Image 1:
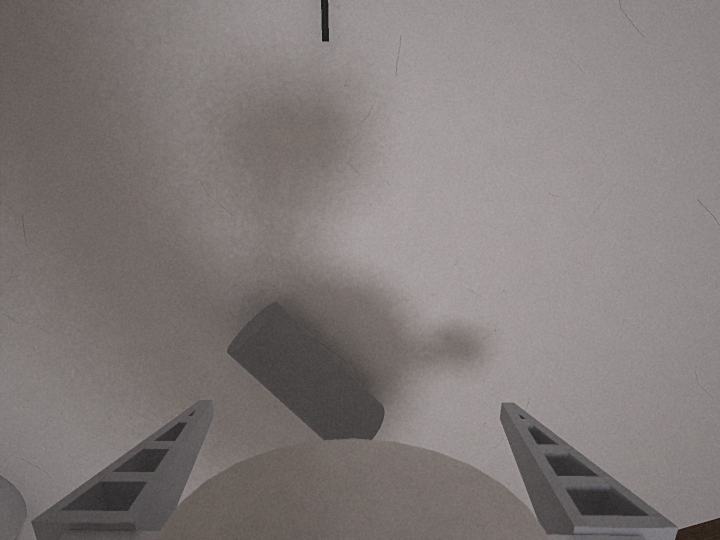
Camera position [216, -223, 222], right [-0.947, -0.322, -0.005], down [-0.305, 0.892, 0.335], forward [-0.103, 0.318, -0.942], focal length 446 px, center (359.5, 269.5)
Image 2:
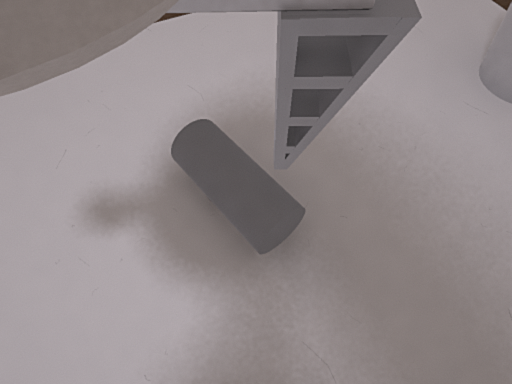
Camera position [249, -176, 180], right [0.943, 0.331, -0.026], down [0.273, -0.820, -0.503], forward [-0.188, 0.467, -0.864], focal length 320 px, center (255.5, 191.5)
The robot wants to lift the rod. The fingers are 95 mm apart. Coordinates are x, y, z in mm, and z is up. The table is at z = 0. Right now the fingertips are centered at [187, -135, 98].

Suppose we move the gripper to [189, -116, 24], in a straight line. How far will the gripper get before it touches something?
About 65 mm

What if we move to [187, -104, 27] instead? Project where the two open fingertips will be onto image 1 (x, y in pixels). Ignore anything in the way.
[244, 367] and [433, 369]

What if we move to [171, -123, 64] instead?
[271, 390] and [500, 392]
